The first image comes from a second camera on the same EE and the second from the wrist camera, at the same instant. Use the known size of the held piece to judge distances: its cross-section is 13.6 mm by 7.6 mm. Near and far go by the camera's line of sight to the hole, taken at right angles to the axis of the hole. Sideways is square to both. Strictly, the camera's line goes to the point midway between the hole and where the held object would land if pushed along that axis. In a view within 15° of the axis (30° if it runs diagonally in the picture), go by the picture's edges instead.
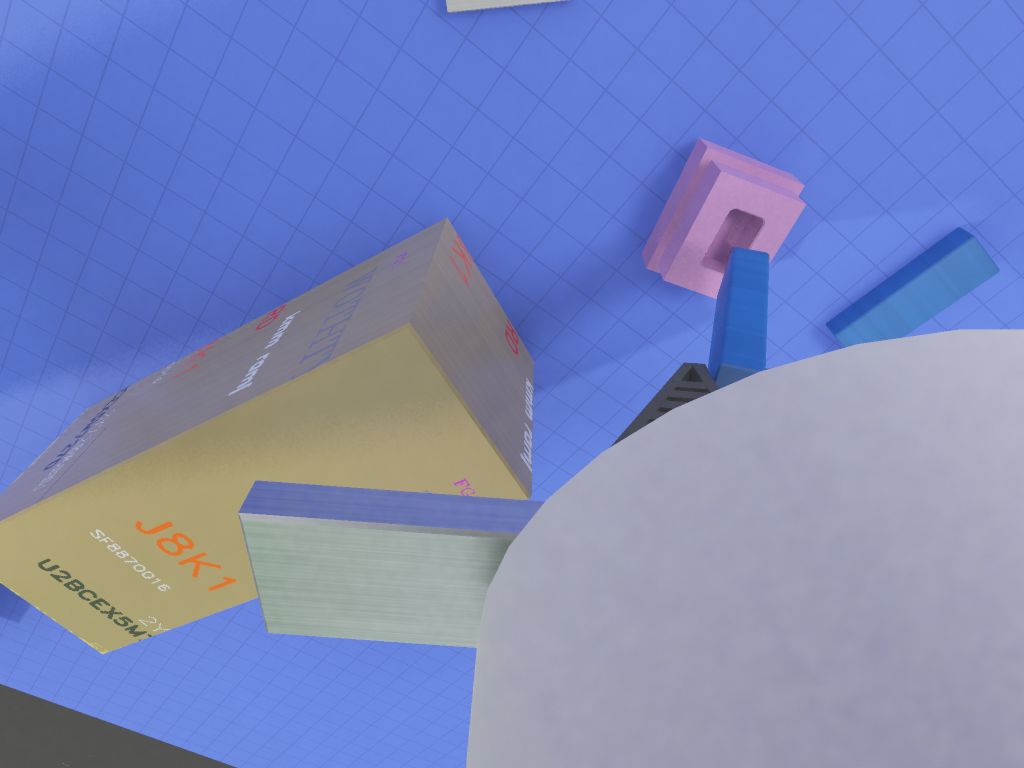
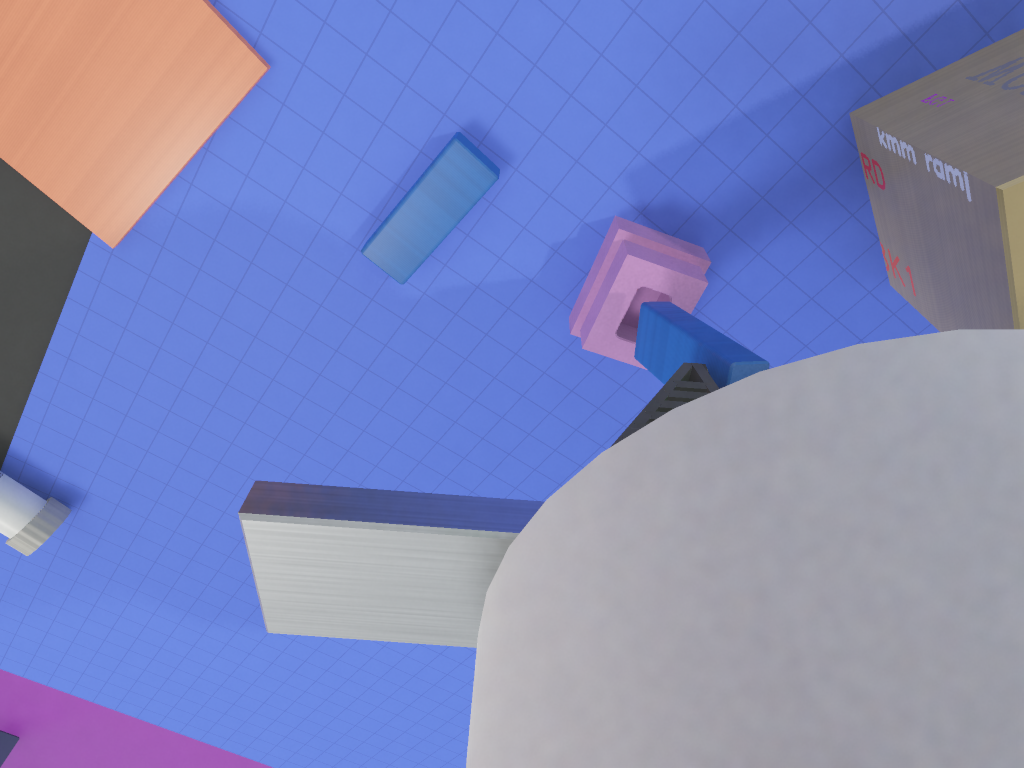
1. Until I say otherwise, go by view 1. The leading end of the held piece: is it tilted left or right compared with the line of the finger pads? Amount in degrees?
14° right

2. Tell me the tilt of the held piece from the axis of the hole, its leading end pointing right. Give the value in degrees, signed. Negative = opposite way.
+15

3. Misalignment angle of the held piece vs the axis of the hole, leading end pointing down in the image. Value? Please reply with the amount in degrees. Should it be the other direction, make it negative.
-10

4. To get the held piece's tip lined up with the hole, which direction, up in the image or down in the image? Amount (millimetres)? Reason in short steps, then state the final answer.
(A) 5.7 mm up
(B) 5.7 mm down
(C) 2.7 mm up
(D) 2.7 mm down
Leading end at [742, 276], hole at [732, 243]
Gap along the axis ≈ 11.6 mm
Pushed straight in, it lands at [729, 255]
Its miss has a component of 11.5 px down in the image
Scale that way ≈ 4.29 px/mm
Offset = 11.5 / 4.29 = 2.7 mm
Answer: C

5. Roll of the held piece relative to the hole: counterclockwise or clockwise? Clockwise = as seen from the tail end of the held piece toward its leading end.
counterclockwise

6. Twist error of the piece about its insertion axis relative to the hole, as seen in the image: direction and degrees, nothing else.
counterclockwise 16°
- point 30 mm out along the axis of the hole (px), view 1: [772, 303]
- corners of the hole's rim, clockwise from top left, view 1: [732, 207], [766, 220], [732, 277], [699, 265]
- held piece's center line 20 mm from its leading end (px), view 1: [737, 334]
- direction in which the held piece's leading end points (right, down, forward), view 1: [0.29, -0.67, 0.69]
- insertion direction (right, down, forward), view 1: [0.04, -0.55, 0.83]
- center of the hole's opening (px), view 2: [643, 317]
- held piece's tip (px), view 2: [652, 330]
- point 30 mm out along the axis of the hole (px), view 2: [662, 386]
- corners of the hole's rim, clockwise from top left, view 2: [640, 285], [672, 297], [645, 346], [614, 336]
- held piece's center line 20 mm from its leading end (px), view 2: [695, 362]
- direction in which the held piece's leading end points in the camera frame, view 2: [-0.22, -0.39, 0.89]
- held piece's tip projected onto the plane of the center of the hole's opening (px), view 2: [645, 307]

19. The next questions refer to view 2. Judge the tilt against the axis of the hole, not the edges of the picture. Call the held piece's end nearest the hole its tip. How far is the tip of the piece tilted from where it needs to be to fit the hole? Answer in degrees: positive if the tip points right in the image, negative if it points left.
-18°

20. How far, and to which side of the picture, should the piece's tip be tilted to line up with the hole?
18° to the right
